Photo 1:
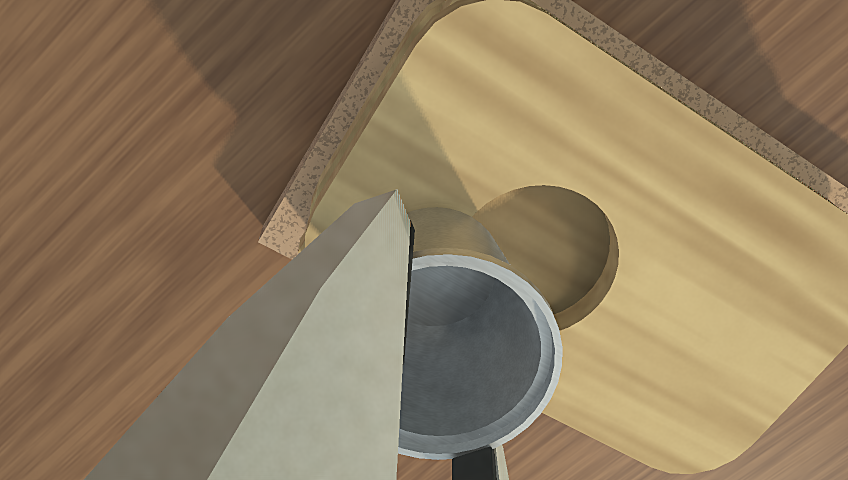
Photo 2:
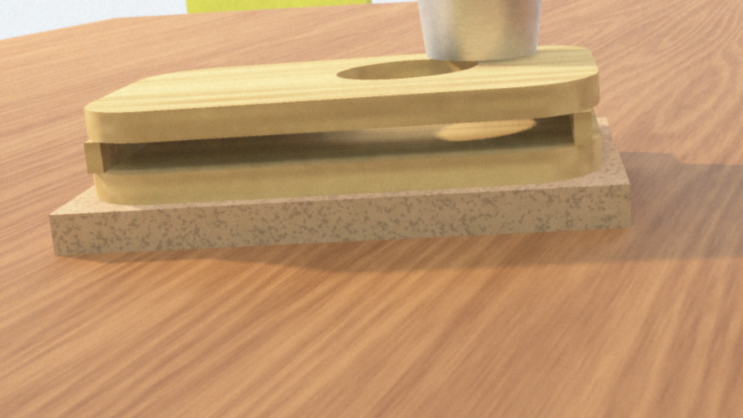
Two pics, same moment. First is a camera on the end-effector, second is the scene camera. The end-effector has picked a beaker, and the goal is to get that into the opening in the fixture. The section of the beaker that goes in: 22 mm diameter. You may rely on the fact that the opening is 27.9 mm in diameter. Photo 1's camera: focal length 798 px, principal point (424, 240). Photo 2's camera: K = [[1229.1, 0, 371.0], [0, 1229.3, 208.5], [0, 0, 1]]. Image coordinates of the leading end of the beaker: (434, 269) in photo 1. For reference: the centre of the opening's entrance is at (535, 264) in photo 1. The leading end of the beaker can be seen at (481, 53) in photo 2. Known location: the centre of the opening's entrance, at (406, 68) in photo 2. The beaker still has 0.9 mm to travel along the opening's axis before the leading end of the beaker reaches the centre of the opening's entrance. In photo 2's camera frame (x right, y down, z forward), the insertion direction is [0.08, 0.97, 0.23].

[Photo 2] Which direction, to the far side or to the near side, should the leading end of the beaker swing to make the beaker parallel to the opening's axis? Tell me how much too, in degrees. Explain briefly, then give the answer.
If it were straight, the beaker would be seen about 83° from end-on
It's seen about 83° from end-on
Its tail end leans 83 - 83 = 0°
=> 0°
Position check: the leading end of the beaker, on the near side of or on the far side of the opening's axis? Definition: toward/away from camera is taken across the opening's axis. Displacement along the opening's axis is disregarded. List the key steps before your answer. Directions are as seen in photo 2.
Photo 2: leading end at (481, 53), opening at (406, 68)
Photo 1: leading end at (434, 269), opening at (535, 264)
Let g be the gap along the axis, d the offset away from photo 2's camera, and s the offset to the right in photo 2
s ≈ 14.9 mm
In photo 2 it looks 1.8 mm out along the axis: 0.99 g + 0.12 d = 1.8
In photo 1 it looks -15.6 mm across the axis (right is positive): -0.78 d - 0.63 s = -15.6
Solving: g = 0.9 mm, d = 8.0 mm
=> Far side
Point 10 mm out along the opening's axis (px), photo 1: (547, 292)
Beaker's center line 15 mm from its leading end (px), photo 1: (438, 314)
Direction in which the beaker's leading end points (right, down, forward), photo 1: [-0.03, -0.40, 0.91]
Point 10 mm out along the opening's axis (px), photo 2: (403, 17)
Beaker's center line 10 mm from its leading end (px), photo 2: (479, 3)
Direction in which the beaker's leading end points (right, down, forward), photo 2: [0.05, 0.97, 0.24]
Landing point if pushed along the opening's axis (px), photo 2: (481, 58)
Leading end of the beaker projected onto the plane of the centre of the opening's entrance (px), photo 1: (433, 267)
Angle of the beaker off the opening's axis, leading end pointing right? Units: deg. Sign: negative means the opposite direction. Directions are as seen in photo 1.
1
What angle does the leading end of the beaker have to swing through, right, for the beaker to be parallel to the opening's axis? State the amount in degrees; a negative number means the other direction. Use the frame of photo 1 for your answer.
-1
